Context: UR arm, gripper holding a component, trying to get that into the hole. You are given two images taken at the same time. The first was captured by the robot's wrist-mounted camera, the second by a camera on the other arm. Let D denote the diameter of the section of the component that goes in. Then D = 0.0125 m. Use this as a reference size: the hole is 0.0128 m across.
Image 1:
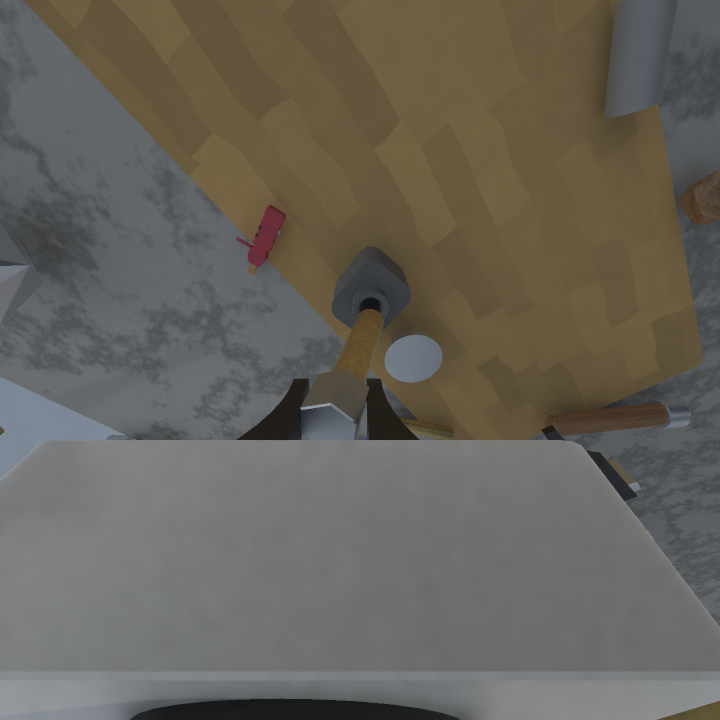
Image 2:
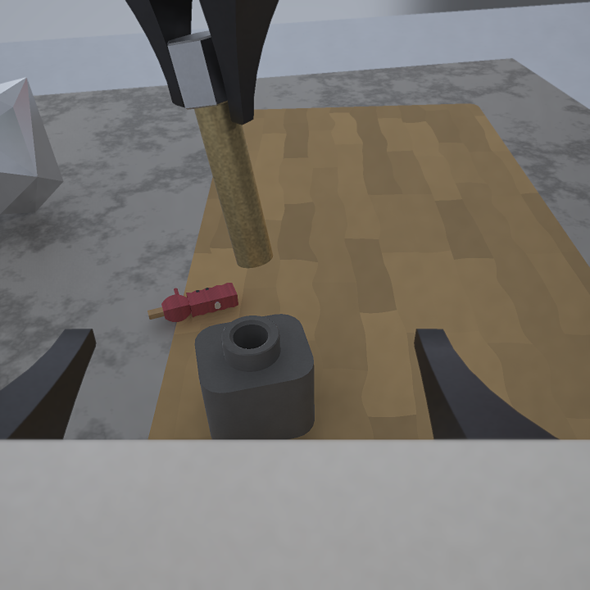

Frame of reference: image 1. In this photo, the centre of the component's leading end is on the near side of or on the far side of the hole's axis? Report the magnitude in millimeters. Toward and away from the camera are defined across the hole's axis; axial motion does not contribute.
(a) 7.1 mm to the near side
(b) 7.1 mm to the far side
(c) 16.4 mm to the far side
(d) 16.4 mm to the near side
a
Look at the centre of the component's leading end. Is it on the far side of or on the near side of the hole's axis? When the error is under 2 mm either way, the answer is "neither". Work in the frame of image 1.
near side
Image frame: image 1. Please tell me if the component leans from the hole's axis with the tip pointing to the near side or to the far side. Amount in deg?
far side, 1°
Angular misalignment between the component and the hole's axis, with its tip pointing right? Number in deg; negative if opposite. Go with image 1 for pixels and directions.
+12
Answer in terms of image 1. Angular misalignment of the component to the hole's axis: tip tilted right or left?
right
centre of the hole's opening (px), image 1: (370, 309)
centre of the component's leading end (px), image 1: (370, 321)
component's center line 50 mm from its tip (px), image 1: (344, 386)
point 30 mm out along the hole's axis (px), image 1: (372, 335)
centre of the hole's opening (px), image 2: (250, 334)
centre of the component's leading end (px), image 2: (254, 258)
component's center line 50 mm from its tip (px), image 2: (216, 108)
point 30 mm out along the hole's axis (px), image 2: (242, 267)
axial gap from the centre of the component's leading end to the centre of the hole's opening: 28.7 mm
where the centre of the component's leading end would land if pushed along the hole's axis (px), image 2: (260, 322)
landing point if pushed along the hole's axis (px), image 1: (369, 297)
